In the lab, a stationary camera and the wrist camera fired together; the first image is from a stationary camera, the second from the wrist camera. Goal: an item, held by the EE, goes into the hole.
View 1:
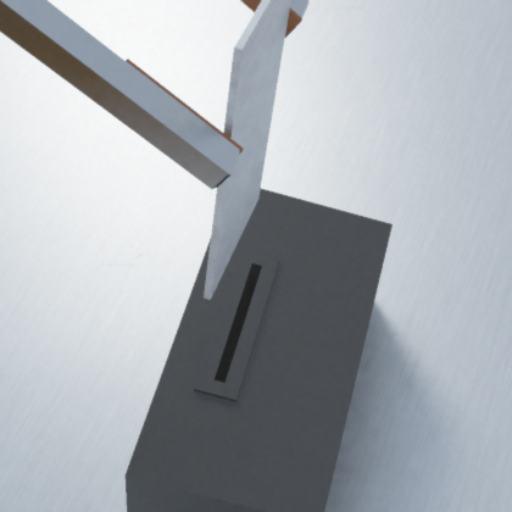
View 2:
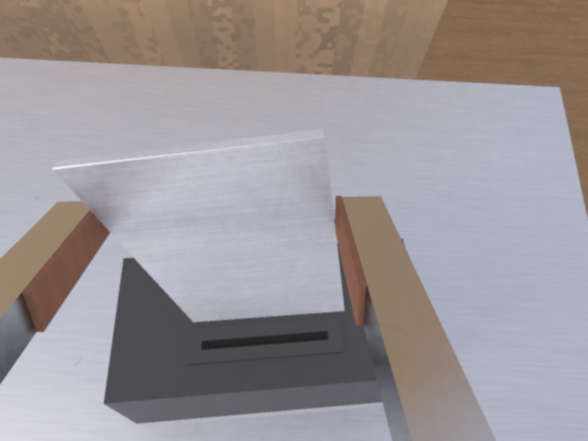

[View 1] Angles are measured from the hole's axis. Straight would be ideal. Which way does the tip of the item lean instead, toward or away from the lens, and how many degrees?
Toward the lens, 8°

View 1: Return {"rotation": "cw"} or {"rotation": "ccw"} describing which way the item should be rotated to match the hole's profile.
{"rotation": "ccw"}

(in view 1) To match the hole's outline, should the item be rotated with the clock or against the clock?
against

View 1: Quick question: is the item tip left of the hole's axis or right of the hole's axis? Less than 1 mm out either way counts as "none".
Left

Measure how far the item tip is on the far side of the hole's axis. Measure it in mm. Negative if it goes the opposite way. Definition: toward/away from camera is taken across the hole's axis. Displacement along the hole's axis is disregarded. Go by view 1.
-2

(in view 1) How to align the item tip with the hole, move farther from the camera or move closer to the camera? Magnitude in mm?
Farther, 2 mm

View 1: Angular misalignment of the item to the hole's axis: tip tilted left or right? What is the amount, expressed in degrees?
Left, 1°
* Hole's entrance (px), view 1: [239, 320]
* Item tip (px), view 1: [232, 246]
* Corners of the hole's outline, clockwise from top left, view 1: [252, 263], [262, 265], [225, 382], [213, 380]
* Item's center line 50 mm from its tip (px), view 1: [250, 121]
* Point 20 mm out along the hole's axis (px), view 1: [243, 288]
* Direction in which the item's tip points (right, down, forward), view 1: [-0.19, 0.59, 0.78]
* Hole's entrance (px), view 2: [265, 340]
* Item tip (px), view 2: [267, 313]
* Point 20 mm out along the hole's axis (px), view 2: [263, 324]
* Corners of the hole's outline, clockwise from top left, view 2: [201, 340], [327, 330], [328, 339], [201, 350]
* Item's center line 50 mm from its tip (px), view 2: [233, 246]
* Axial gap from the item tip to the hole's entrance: 44 mm
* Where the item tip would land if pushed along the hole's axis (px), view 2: [271, 351]
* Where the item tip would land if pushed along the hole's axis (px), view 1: [224, 322]

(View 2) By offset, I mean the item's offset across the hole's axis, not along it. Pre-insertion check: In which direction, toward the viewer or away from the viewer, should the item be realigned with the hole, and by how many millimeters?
Away from the viewer, 5 mm

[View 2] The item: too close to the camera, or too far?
Too close

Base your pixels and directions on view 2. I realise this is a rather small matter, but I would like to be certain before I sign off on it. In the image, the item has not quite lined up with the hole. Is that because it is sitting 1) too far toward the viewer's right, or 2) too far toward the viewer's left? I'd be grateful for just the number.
1

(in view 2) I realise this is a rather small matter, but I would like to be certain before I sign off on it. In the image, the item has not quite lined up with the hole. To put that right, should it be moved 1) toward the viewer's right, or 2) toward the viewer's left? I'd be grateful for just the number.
2
